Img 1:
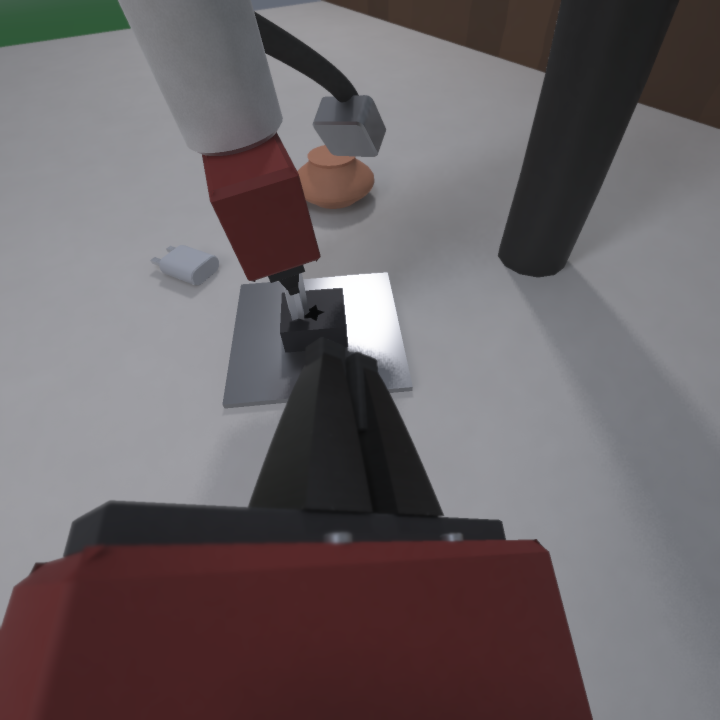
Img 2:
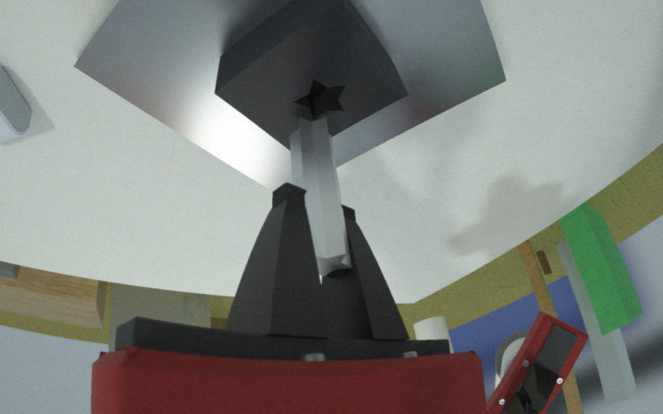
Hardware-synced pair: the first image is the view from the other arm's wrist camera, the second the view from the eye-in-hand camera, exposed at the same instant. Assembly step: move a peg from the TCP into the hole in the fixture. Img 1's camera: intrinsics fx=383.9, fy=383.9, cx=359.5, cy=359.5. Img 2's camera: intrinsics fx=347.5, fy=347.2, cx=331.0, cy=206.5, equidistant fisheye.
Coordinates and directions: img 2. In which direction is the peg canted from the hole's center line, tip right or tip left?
right
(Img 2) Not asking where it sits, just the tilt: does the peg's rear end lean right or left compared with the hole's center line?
left
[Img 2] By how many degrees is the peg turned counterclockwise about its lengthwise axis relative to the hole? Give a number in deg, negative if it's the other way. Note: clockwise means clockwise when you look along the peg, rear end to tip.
13
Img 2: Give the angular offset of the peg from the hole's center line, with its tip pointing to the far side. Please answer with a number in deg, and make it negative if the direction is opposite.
2
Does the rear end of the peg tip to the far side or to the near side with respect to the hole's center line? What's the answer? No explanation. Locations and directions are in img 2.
near side
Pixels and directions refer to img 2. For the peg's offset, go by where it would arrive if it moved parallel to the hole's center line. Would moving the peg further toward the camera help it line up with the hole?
Yes
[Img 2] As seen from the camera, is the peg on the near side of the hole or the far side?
far
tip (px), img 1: (299, 314)
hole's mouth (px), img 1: (312, 313)
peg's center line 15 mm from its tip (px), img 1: (296, 300)
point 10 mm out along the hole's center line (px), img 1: (310, 304)
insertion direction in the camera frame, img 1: [0.03, 0.63, 0.78]
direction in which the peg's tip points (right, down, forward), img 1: [0.05, 0.66, 0.75]
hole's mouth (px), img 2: (322, 99)
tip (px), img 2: (311, 130)
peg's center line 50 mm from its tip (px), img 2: (323, 251)
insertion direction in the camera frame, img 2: [-0.15, -0.84, 0.53]
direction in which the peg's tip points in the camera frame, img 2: [-0.11, -0.82, 0.56]
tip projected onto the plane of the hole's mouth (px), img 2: (309, 121)
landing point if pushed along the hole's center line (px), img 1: (300, 319)
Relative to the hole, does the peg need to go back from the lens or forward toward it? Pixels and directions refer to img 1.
Back from the lens, 4 mm.
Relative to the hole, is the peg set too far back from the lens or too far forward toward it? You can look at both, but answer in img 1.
Too far forward toward the lens, 4 mm.
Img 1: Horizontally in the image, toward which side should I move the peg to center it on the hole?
The right.
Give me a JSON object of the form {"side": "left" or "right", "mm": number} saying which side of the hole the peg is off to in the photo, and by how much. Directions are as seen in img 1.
{"side": "left", "mm": 11}
